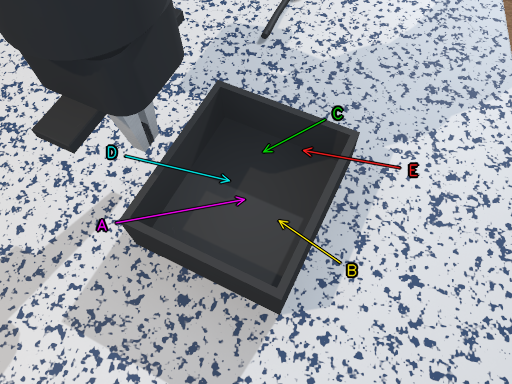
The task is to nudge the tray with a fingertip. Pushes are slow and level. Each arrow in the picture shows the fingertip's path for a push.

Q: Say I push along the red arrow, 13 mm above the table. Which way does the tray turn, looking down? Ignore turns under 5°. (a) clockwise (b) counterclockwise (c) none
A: b

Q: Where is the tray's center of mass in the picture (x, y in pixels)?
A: [246, 192]
